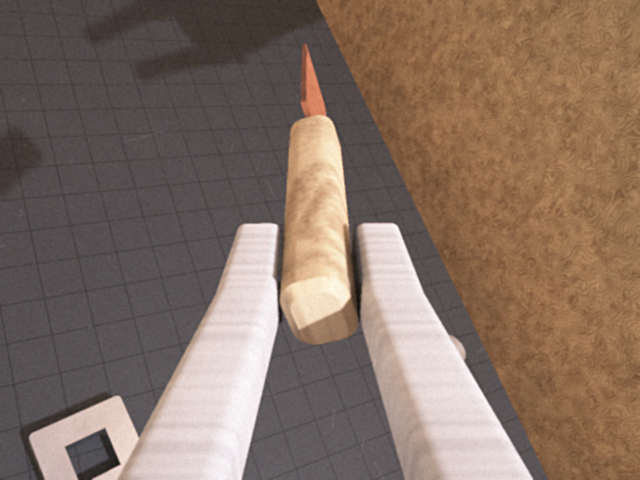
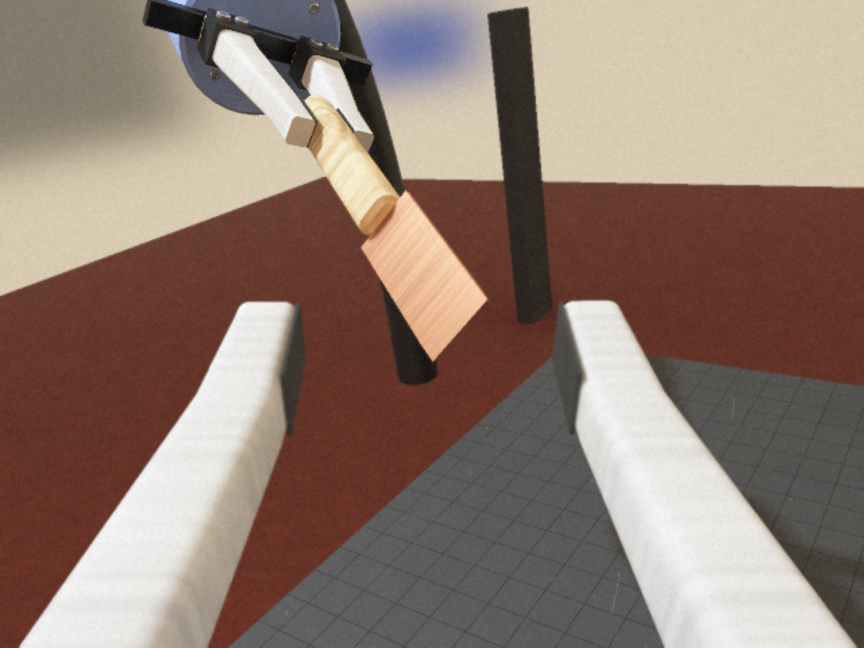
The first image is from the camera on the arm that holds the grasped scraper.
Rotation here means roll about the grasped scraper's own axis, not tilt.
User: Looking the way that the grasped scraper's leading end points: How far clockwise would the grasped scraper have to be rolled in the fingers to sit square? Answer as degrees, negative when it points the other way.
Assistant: 17
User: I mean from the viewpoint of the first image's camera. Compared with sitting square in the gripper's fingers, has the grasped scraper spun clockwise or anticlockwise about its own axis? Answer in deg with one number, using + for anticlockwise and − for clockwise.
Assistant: 17
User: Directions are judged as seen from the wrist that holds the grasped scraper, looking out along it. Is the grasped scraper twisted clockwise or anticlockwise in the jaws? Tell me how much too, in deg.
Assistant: anticlockwise, 17°
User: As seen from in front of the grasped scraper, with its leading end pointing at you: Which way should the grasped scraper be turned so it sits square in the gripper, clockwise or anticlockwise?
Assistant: anticlockwise
